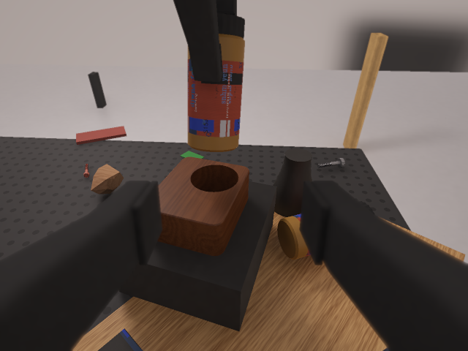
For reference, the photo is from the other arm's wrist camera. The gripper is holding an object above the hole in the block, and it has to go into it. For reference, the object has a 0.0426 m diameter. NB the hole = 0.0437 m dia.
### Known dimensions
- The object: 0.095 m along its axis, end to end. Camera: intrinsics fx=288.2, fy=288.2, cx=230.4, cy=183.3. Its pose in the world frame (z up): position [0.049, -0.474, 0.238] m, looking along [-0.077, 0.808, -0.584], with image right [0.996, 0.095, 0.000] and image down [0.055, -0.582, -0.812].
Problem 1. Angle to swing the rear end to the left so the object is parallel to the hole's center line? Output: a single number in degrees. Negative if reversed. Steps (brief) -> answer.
Lower end at [213, 146]
30 mm back along its center line: [214, 109]
If it were straight, that would be at [211, 112]
The difference has a component of 2.7 px to the right
At about 1.26 px/mm, that's 2.7 / 1.26 = 2.1 mm
Its rear end leans asin(2.1 / 30) = 4° that way, so its lower end points to the left
=> 4
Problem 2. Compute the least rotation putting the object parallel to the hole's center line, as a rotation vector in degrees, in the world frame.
[15, -2, 0]
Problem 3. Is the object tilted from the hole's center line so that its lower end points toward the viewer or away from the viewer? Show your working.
If it were straight, the object would be seen about 62° from end-on
It's seen about 76° from end-on
Its rear end leans 76 - 62 = 14° away from the viewer, so its lower end points toward the viewer
=> toward
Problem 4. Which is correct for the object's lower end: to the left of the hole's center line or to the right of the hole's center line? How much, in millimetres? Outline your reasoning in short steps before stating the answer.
Lower end at [213, 146], hole at [214, 177]
Gap along the axis ≈ 32.0 mm
Pushed straight in, it lands at [214, 177]
Its miss has a component of 0.1 px to the left
Scale that way ≈ 1.1 px/mm
Offset = 0.1 / 1.1 = 0.1 mm
=> 0.1 mm left
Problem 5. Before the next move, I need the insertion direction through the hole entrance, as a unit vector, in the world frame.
[0.00, 0.00, -1.00]
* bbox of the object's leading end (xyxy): [190, 141, 235, 152]
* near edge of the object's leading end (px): [213, 152]
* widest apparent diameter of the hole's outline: 48 px
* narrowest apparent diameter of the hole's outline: 27 px
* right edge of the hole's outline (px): [238, 176]
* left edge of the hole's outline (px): [190, 178]
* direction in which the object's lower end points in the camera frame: [-0.05, 0.93, 0.36]
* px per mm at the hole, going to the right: 1.1
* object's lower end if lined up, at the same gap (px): [213, 146]
